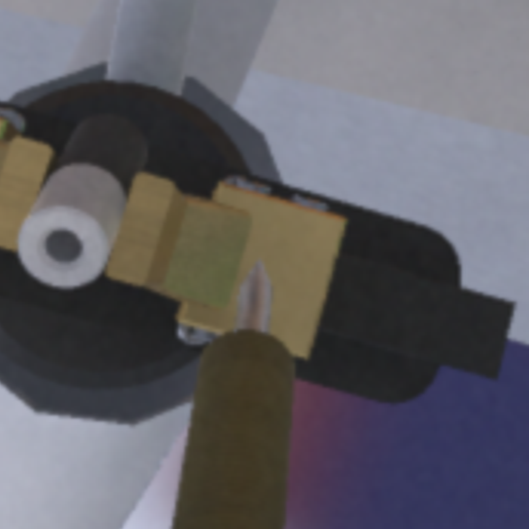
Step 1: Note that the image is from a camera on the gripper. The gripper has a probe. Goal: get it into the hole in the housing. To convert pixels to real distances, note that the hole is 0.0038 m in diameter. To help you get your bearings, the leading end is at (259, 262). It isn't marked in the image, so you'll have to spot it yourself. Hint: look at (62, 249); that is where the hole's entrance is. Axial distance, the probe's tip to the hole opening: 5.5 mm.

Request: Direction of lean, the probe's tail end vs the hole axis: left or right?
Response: right
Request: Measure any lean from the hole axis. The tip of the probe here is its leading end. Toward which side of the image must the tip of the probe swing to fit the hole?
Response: Right
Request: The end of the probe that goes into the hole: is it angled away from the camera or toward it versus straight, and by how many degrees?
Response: Toward the camera, 5°
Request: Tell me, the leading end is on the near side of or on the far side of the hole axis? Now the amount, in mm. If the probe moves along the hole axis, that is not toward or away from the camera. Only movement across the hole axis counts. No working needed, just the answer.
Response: 8 mm to the near side
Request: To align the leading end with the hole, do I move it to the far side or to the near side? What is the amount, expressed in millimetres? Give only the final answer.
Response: 8 mm to the far side
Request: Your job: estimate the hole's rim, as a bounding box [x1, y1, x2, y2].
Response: [43, 232, 81, 266]
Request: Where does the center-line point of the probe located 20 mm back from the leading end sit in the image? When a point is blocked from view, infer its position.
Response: (242, 407)
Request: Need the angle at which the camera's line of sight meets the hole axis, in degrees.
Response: 32
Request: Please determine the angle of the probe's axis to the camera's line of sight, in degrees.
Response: 35
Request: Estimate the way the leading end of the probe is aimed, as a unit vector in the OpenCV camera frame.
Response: [0.00, -0.42, 0.91]
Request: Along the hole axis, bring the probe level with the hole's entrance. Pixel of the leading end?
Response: (263, 234)
